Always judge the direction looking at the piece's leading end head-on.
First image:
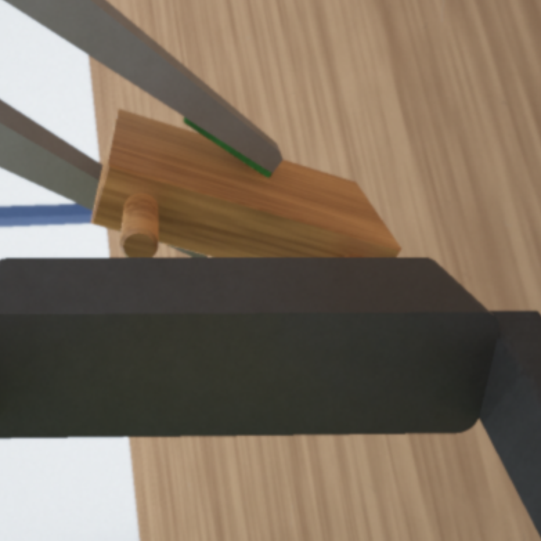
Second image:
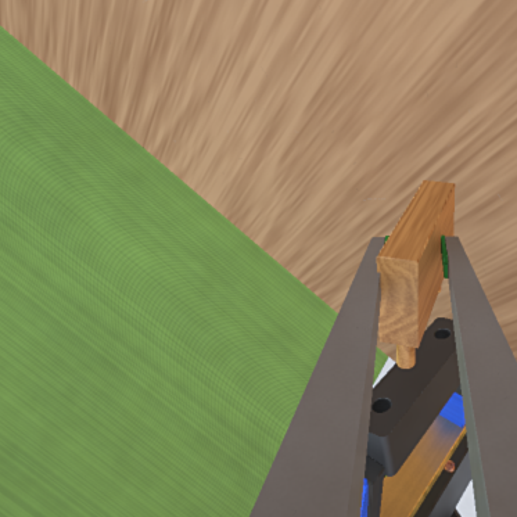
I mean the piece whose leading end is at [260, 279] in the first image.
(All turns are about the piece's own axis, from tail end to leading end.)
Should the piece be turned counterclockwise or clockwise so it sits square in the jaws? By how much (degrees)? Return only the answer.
clockwise, 15 degrees
